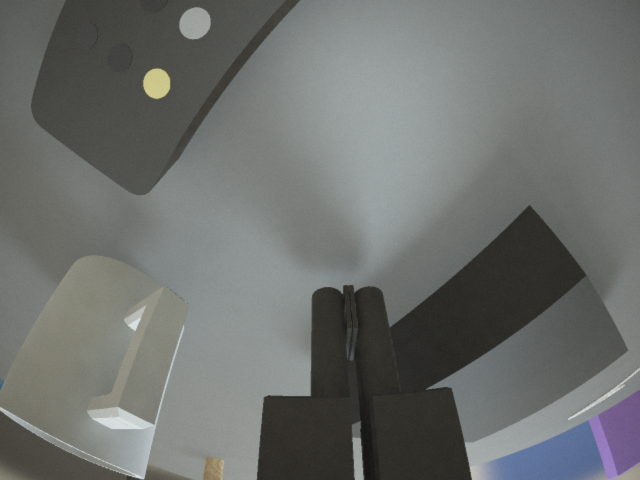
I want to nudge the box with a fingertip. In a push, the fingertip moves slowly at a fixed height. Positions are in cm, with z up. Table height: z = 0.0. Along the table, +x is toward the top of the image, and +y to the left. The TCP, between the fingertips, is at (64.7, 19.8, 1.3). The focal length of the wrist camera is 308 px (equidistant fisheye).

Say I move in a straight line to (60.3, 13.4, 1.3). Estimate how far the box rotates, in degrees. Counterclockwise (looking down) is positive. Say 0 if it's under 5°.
0
